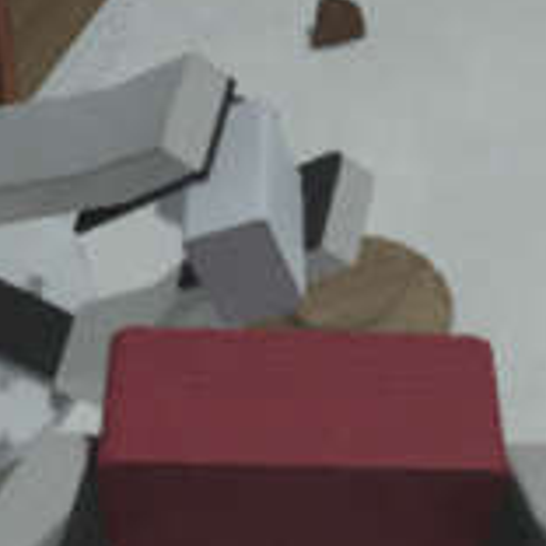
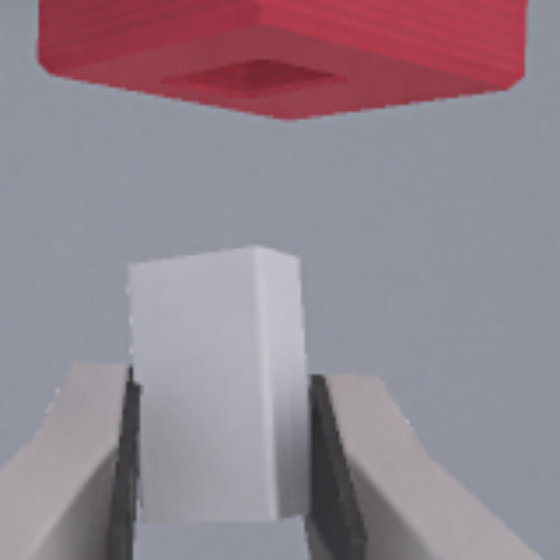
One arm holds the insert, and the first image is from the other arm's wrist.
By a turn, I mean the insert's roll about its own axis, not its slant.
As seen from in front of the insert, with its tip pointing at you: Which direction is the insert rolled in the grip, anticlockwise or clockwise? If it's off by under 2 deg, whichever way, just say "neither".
clockwise
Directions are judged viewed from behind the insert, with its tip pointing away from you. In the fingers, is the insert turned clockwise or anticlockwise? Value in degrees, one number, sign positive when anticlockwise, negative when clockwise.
29
